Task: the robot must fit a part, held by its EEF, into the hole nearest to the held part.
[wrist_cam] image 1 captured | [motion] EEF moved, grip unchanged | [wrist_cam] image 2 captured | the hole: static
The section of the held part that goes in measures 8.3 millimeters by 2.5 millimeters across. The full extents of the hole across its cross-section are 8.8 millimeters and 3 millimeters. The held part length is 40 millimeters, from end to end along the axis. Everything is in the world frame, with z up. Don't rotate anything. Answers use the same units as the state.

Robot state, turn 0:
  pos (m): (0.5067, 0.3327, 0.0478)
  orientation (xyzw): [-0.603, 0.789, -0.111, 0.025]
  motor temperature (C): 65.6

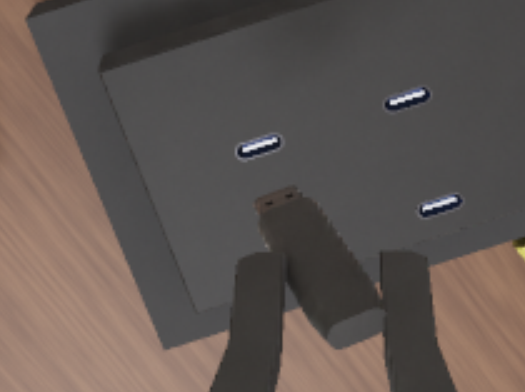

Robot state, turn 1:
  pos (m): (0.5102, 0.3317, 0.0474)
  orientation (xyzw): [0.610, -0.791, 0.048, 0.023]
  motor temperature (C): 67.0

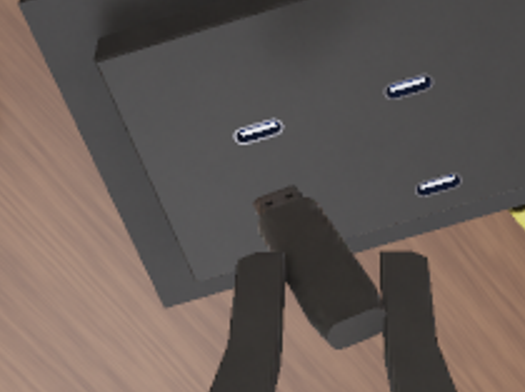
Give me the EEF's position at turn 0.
(0.5067, 0.3327, 0.0478)
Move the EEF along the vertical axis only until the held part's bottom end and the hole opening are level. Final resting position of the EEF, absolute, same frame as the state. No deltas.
(0.5102, 0.3317, 0.0269)
